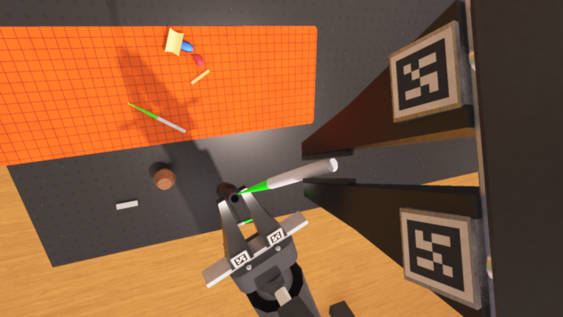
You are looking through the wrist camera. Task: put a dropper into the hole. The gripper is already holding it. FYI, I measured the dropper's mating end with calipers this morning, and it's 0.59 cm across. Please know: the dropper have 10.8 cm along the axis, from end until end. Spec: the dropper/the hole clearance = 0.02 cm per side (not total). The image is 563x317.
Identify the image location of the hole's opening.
(234, 198)
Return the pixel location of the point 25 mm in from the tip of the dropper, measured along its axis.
(252, 189)
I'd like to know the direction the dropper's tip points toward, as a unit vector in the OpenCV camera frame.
[-0.51, 0.23, 0.83]
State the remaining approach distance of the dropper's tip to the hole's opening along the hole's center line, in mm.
Hard to tell when looking along the axis: probably 0 to 14 mm. A side view would help.
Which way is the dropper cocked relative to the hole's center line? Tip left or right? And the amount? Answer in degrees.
14.5° left
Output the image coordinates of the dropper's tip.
(238, 193)
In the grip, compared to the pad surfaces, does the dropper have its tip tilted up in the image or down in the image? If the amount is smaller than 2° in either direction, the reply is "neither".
Down
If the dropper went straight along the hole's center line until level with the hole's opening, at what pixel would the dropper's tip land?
(237, 192)
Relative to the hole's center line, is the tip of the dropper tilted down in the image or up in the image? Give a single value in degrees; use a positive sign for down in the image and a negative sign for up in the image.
+10.3
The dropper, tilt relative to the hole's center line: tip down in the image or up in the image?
Down
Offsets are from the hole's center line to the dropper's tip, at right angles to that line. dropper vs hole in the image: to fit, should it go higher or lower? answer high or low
low
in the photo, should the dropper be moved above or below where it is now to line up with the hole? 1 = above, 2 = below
2
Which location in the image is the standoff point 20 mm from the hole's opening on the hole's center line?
(237, 201)
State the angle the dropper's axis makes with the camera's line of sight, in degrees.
22.3
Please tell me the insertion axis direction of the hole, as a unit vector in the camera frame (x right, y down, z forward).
[-0.28, 0.06, 0.96]
